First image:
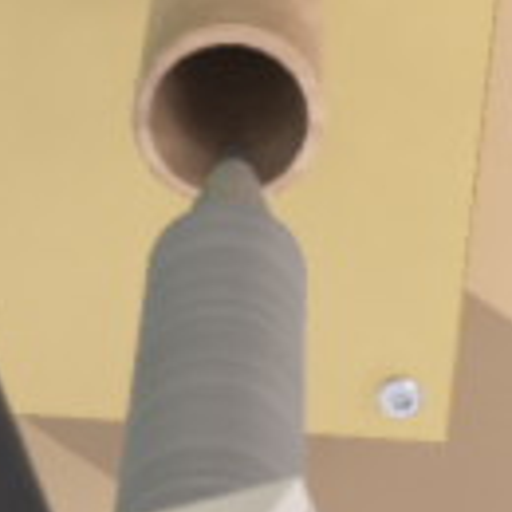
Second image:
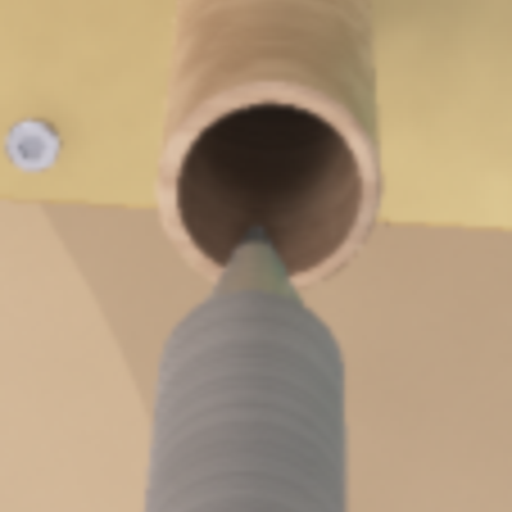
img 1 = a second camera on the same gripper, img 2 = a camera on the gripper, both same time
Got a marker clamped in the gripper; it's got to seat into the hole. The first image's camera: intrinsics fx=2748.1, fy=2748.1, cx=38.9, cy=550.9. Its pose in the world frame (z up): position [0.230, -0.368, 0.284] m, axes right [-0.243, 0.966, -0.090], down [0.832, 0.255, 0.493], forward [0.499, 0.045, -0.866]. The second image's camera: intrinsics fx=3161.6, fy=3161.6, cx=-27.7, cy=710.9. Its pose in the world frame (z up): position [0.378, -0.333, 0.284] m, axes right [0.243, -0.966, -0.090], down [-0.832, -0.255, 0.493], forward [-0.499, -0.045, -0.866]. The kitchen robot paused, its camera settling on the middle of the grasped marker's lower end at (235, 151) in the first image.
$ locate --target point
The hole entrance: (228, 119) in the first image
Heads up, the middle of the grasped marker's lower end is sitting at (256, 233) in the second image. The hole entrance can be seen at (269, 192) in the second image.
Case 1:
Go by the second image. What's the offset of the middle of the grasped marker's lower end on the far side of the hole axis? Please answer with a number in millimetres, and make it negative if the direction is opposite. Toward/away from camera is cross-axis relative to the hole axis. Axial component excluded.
0
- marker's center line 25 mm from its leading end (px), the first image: (225, 285)
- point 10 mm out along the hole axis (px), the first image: (224, 167)
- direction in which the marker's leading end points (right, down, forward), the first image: [0.09, -0.49, 0.87]
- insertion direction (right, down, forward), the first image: [0.09, -0.49, 0.87]
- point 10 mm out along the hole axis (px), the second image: (267, 246)
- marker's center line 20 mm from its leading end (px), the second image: (251, 353)
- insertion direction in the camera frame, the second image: [0.09, -0.49, 0.87]
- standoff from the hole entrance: 7 mm
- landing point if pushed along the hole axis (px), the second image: (258, 194)
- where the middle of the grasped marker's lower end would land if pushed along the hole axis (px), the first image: (237, 117)
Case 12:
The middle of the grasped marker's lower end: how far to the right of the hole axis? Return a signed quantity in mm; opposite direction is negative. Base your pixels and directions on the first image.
+1
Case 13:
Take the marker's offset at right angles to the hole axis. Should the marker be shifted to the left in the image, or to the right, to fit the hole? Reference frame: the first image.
It should be shifted to the left.
